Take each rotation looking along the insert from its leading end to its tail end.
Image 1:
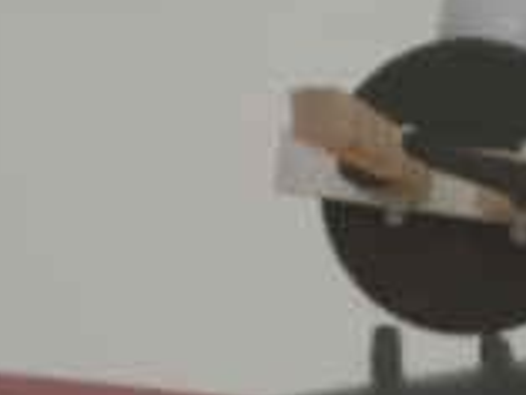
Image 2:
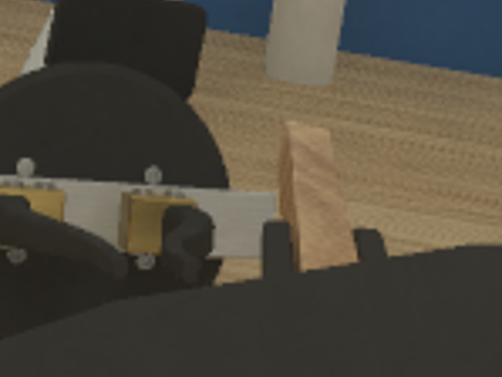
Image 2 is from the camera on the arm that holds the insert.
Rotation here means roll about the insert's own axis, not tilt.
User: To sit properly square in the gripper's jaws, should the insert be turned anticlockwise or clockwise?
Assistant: clockwise
